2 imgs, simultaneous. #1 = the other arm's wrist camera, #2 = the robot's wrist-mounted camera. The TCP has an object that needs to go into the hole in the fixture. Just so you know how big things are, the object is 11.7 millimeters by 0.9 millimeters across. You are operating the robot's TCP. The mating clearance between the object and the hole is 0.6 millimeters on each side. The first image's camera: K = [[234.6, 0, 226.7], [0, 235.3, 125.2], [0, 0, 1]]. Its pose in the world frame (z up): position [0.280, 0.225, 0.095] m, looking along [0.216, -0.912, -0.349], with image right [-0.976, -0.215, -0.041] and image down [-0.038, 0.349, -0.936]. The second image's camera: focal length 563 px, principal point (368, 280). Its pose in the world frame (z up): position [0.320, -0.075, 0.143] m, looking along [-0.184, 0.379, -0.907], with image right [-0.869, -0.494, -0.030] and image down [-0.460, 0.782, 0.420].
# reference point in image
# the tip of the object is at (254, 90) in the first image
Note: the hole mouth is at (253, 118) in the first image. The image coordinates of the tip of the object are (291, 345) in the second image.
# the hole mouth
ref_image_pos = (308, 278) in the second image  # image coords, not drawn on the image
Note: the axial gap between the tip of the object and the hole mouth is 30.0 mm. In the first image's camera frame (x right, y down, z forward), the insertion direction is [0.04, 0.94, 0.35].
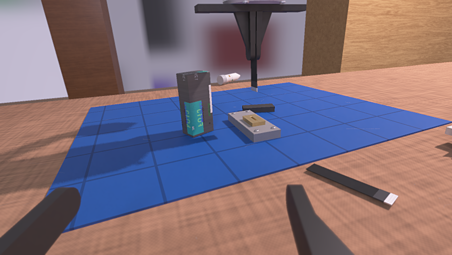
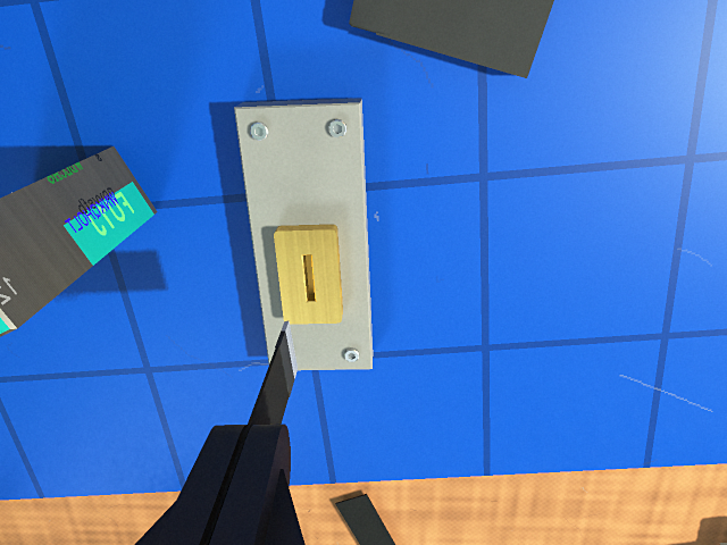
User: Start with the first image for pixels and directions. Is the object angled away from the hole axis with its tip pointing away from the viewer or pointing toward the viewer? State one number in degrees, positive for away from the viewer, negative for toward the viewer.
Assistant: 0
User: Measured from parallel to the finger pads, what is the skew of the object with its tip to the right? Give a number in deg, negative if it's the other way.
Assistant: 1
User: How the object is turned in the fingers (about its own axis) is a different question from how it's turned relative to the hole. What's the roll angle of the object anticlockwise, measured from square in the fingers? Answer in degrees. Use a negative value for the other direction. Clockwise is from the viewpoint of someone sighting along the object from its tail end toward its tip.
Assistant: 4
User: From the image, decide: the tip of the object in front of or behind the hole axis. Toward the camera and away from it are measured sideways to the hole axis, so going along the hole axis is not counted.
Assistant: in front
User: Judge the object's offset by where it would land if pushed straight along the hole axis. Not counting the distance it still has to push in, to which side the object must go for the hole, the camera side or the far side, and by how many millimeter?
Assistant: To the far side, 1 mm.
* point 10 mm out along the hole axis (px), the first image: (253, 109)
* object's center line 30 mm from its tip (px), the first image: (253, 60)
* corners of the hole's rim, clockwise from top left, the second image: (302, 255), (310, 255), (314, 301), (307, 301)
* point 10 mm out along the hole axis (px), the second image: (303, 296)
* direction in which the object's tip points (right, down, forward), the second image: [0.05, -0.42, 0.91]
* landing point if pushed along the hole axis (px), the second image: (309, 284)
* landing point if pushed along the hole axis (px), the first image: (254, 118)
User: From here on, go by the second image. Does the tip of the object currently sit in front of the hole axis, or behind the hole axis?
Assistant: behind
